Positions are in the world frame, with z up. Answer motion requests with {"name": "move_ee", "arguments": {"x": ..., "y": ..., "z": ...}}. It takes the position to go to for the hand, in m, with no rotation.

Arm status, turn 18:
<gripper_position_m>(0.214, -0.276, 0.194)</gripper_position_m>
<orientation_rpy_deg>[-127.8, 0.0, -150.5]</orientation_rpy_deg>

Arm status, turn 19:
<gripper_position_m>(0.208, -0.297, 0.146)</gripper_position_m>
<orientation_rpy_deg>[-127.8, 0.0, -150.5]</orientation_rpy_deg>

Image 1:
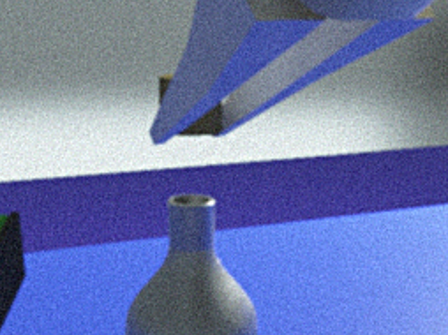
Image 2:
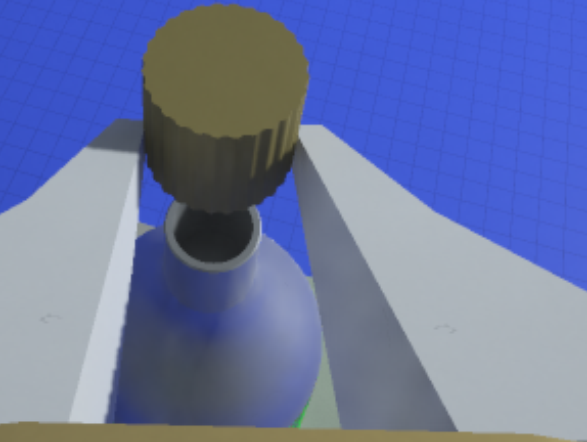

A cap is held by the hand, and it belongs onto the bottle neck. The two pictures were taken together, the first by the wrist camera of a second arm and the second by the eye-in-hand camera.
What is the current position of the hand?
(0.208, -0.297, 0.146)
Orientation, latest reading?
[-127.8, 0.0, -150.5]
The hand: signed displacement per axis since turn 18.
(-0.006, -0.021, -0.048)
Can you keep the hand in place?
{"name": "move_ee", "arguments": {"x": 0.208, "y": -0.297, "z": 0.146}}
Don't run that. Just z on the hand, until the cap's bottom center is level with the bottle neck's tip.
{"name": "move_ee", "arguments": {"x": 0.208, "y": -0.297, "z": 0.116}}
